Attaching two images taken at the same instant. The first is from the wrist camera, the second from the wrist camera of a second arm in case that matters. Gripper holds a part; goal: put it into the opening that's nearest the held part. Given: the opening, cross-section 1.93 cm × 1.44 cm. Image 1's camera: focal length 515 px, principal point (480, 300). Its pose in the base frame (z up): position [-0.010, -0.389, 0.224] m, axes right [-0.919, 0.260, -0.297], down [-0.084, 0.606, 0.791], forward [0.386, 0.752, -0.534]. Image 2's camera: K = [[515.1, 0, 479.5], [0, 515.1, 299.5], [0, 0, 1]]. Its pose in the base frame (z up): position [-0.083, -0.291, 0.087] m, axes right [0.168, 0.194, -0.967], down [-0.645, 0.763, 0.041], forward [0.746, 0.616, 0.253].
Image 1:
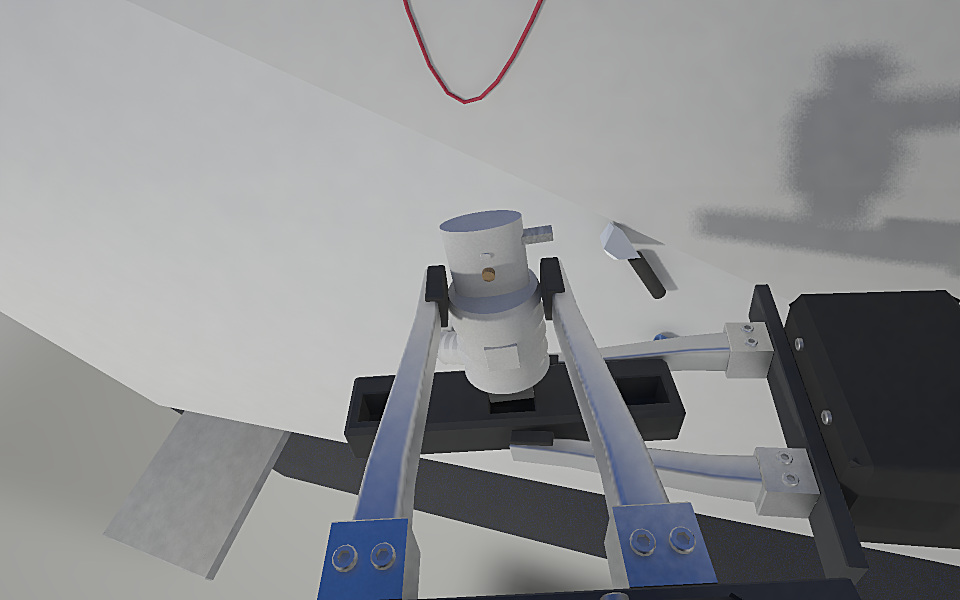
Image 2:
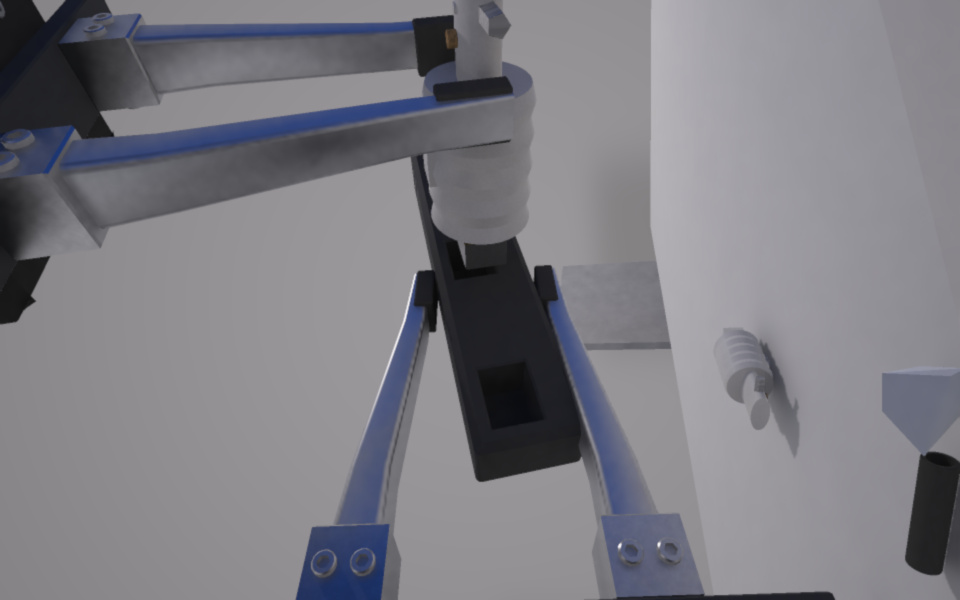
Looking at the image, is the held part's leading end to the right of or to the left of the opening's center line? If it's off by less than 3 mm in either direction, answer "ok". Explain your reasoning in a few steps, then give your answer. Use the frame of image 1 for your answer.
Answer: Tip at (511, 387), opening at (511, 397)
Gap along the axis ≈ 2.0 mm
Pushed straight in, it lands at (511, 390)
Its miss has a component of 0.5 px to the right
Scale that way ≈ 2.31 px/mm
Offset = 0.5 / 2.31 = 0.2 mm
=> ok
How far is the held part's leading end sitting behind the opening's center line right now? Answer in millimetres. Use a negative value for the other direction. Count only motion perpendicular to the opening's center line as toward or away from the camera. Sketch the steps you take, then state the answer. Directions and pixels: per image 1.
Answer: Image 1: tip at (511, 387), opening at (511, 397)
Image 2: tip at (480, 250), opening at (470, 256)
Let g be the gap along the axis, d the offset away from image 1's camera, and s the offset to the right in image 1
s ≈ 0.2 mm
In image 1 it looks 4.1 mm out along the axis: 0.6 g + 0.8 d = 4.1
In image 2 it looks 3.6 mm across the axis (right is positive): 0.99 d + 0.14 s = 3.6
Solving: g = 2.0 mm, d = 3.6 mm
=> +3.6
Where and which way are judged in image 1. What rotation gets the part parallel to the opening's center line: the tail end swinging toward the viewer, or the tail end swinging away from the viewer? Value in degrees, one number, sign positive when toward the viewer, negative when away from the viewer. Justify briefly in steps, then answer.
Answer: Tip at (511, 387)
50 mm back along its center line: (495, 302)
If it were straight, that would be at (507, 303)
The difference has a component of 1.7 px away from the viewer
At about 1.84 px/mm, that's 1.7 / 1.84 = 0.9 mm
Its tail end leans asin(0.9 / 50) = 1° that way, so its tip points toward the viewer
=> +1
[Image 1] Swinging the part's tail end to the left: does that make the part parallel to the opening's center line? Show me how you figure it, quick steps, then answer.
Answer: Tip at (511, 387)
50 mm back along its center line: (495, 302)
If it were straight, that would be at (507, 303)
The difference has a component of 12.1 px to the left
At about 2.71 px/mm, that's 12.1 / 2.71 = 4.5 mm
Its tail end leans asin(4.5 / 50) = 5° that way, so its tip points to the right
=> no
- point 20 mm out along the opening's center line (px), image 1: (509, 367)
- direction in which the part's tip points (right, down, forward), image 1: [0.16, 0.74, 0.65]
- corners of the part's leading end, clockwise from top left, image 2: (457, 238), (493, 233), (505, 264), (466, 269)
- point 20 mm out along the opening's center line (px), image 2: (468, 210)
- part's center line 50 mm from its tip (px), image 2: (478, 109)
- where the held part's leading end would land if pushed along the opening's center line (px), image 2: (480, 255)
